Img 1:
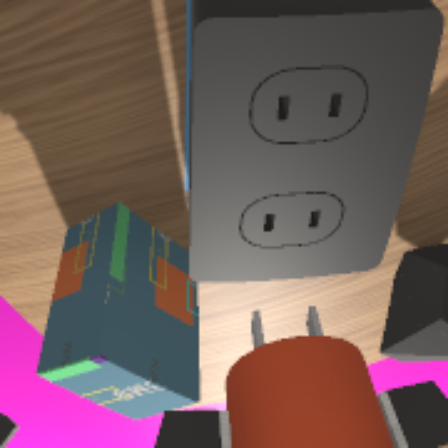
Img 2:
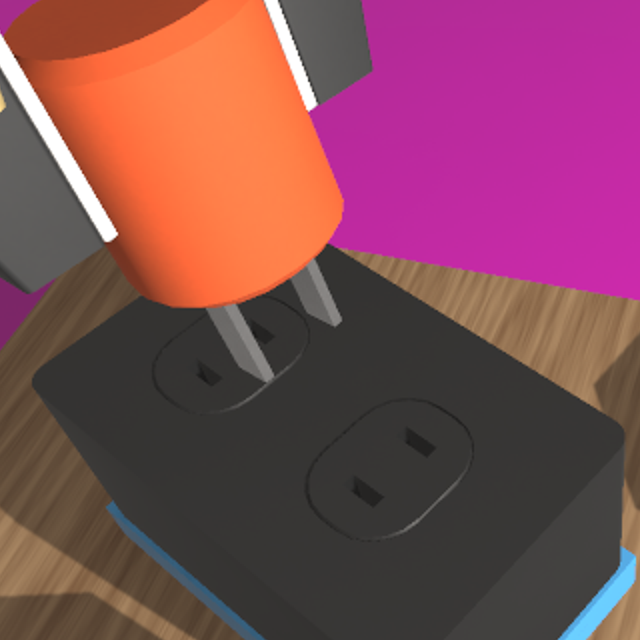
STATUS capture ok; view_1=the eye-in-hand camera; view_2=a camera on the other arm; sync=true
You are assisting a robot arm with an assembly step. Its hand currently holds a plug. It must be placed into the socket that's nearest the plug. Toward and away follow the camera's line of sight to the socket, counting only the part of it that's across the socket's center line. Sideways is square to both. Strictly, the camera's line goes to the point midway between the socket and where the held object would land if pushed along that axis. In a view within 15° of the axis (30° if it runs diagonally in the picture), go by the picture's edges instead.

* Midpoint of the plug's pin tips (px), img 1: (283, 316)
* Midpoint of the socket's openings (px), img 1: (292, 221)
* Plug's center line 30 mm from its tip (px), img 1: (302, 414)
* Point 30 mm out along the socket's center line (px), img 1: (308, 305)
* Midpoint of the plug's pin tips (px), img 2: (292, 345)
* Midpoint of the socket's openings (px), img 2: (390, 465)
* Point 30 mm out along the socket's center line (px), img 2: (357, 352)
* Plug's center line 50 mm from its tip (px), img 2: (119, 4)
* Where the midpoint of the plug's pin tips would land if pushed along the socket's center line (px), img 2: (341, 482)
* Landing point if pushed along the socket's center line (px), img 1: (267, 213)
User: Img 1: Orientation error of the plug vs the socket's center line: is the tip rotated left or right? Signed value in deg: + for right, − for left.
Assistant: -2.1
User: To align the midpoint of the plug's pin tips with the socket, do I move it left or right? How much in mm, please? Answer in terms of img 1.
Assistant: Right, 6.3 mm
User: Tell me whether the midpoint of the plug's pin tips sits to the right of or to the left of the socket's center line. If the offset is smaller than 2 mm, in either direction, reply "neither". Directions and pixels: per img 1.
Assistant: Left
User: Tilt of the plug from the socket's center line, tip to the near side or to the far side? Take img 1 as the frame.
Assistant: Far side
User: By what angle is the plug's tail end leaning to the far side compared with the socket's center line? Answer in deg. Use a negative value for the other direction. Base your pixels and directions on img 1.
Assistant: -11.3
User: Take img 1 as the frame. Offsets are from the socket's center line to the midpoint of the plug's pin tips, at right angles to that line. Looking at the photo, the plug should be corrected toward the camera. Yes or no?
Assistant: No
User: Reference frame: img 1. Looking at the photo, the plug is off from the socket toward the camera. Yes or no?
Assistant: Yes
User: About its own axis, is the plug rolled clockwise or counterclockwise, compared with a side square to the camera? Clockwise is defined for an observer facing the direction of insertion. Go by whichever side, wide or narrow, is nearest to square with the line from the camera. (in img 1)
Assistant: Clockwise
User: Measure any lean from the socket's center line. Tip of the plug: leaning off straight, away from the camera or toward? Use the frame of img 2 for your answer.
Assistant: Toward
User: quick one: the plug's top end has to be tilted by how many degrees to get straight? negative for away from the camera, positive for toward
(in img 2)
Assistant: +9.8°
